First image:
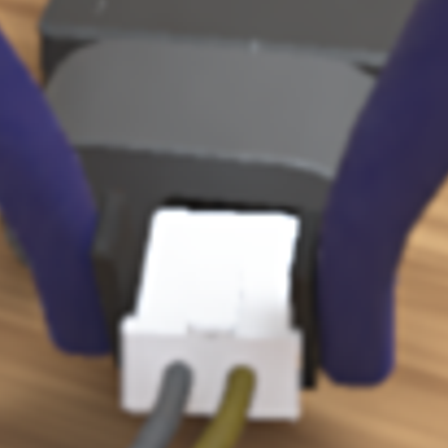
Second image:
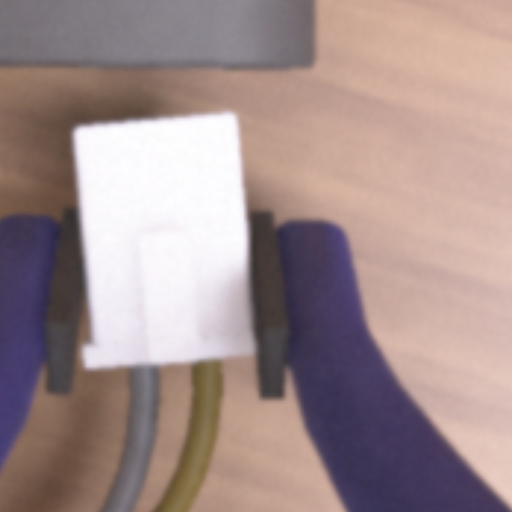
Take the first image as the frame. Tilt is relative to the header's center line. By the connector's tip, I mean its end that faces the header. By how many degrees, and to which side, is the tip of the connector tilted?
5° to the left
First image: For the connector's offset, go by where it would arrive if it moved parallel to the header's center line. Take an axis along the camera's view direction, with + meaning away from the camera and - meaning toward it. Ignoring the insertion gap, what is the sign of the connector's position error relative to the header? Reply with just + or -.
-
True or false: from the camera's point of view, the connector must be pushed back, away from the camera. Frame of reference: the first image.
True
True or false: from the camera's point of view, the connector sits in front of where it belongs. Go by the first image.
True
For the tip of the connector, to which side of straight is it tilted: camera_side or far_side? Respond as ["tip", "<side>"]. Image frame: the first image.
["tip", "far_side"]
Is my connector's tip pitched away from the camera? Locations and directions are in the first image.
Yes.
